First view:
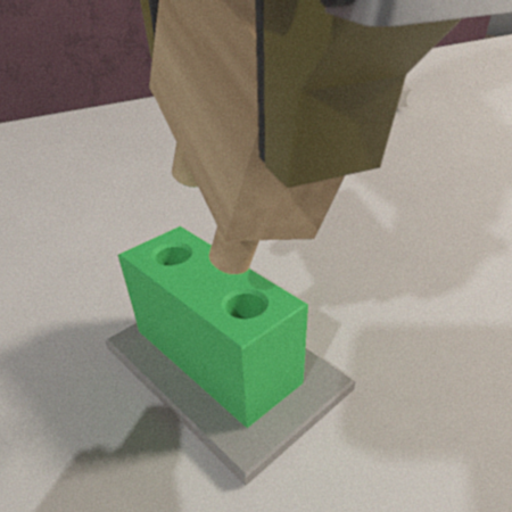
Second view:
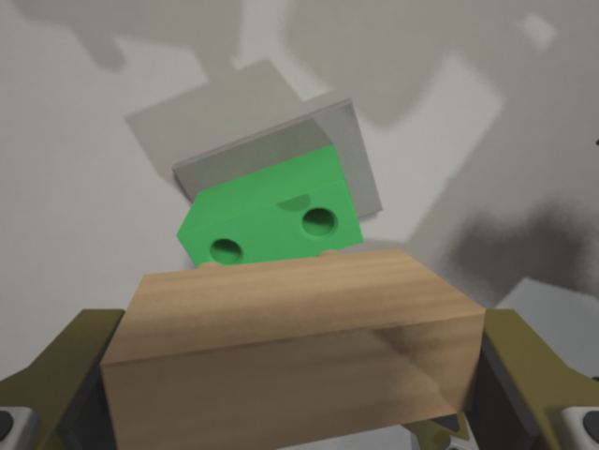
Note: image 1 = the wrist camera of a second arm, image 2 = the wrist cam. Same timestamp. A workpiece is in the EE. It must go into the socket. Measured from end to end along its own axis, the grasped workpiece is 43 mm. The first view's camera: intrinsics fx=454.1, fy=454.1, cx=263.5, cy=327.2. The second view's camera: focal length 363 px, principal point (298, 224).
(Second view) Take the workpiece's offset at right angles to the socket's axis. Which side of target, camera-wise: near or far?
Near.
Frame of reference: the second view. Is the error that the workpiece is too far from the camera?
No
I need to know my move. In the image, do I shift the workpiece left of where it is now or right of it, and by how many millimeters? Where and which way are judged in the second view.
Left of it, 1 mm
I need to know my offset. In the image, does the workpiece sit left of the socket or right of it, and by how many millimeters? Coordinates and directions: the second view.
Right of it, 1 mm
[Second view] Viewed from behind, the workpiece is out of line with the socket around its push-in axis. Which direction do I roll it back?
Counterclockwise
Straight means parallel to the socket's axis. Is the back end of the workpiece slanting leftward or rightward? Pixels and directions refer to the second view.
It slants rightward.
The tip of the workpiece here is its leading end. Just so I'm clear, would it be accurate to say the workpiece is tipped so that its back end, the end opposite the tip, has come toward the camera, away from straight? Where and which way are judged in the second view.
Yes
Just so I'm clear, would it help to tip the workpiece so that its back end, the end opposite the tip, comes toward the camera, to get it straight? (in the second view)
No
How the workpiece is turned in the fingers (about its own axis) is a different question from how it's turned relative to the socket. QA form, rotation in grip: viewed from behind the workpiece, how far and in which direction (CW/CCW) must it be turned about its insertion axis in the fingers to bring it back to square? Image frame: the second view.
1.5° CW
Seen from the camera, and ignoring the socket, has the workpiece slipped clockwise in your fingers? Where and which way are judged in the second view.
No
